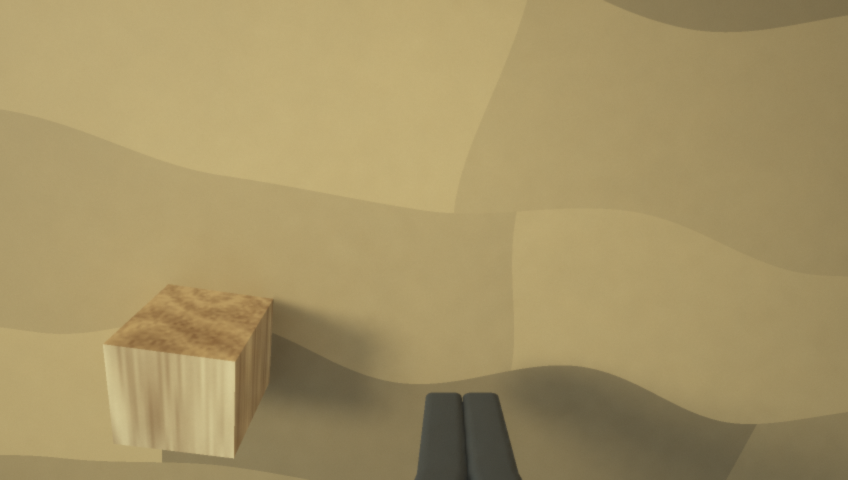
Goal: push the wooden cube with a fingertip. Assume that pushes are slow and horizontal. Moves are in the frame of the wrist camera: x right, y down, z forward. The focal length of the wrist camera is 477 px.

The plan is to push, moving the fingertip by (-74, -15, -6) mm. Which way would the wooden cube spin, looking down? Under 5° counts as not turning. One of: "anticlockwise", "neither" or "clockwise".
anticlockwise
